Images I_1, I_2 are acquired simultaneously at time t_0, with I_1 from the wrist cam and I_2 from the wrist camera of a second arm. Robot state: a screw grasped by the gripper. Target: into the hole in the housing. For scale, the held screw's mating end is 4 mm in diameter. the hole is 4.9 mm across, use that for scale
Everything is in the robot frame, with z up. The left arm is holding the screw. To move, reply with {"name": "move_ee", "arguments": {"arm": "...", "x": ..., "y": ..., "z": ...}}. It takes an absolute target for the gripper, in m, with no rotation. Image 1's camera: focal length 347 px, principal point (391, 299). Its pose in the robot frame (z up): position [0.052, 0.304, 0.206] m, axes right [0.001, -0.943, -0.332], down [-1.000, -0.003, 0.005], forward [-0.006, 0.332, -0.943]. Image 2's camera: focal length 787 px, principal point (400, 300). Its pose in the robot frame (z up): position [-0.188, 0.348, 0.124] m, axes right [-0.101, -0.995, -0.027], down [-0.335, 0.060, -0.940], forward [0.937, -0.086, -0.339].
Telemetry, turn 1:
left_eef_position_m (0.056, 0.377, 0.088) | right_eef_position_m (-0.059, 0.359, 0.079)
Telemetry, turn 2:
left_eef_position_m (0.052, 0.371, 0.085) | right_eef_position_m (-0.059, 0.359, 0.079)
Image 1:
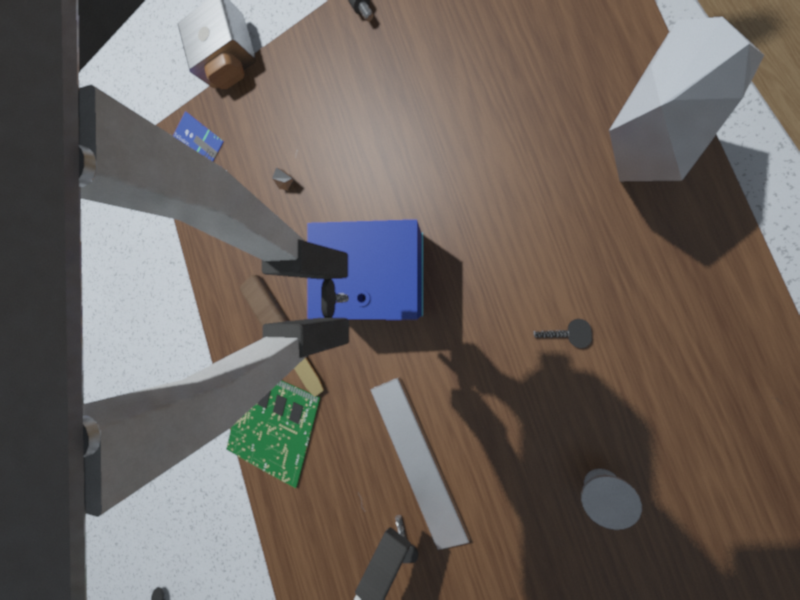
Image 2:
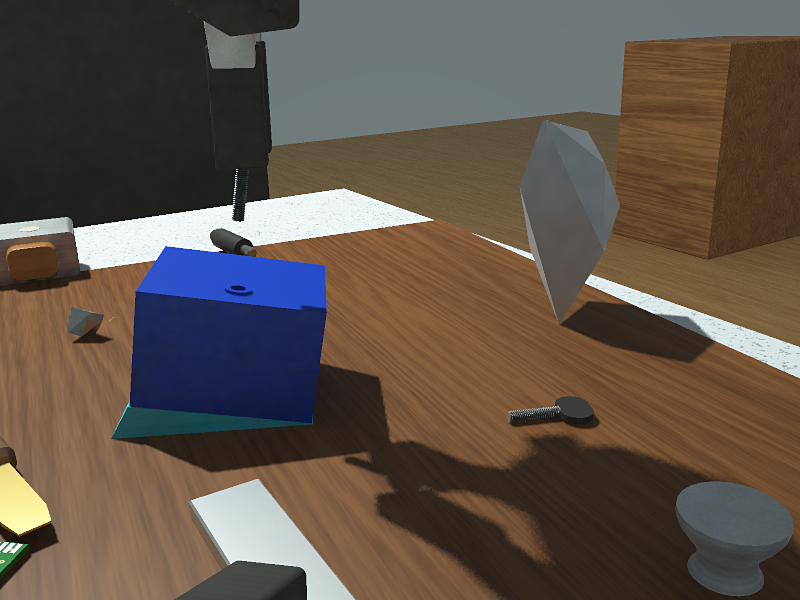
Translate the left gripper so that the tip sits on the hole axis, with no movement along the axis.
{"name": "move_ee", "arguments": {"arm": "left", "x": 0.052, "y": 0.369, "z": 0.085}}
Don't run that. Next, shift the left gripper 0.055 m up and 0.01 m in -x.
{"name": "move_ee", "arguments": {"arm": "left", "x": 0.042, "y": 0.371, "z": 0.140}}
